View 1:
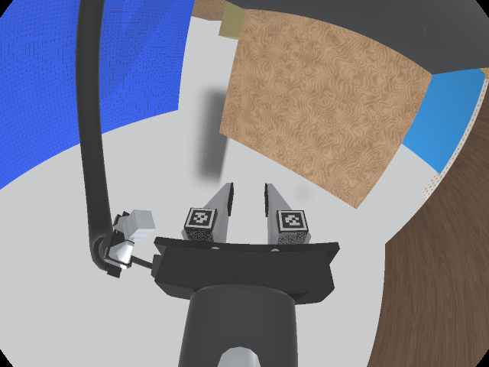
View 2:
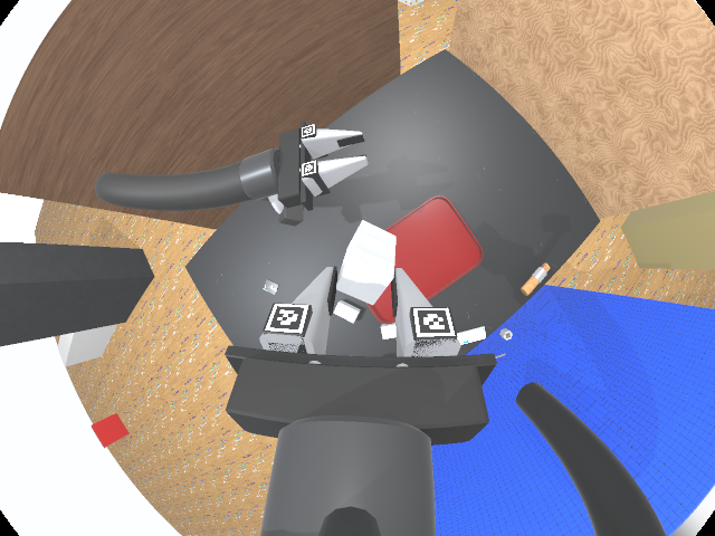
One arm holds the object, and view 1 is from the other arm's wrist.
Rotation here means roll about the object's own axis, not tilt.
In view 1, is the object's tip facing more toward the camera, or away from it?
toward
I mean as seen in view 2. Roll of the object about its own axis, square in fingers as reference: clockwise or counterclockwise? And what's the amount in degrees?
clockwise, 25°
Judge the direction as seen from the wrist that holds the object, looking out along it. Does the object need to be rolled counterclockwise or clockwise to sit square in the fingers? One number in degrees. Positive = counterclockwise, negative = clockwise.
+25
